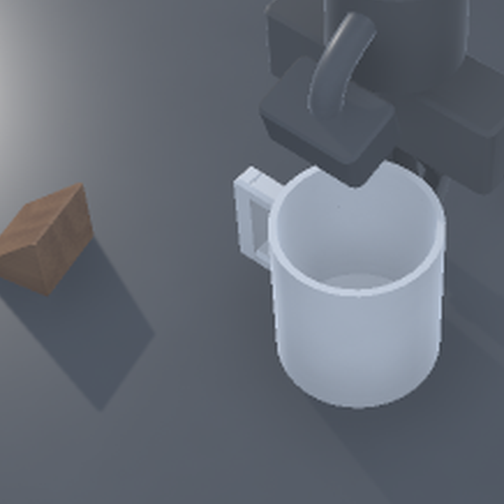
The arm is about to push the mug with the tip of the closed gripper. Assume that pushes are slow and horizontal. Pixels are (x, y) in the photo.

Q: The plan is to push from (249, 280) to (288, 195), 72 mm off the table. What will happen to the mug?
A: It slides, and turns clockwise by about 35° (seen from above).
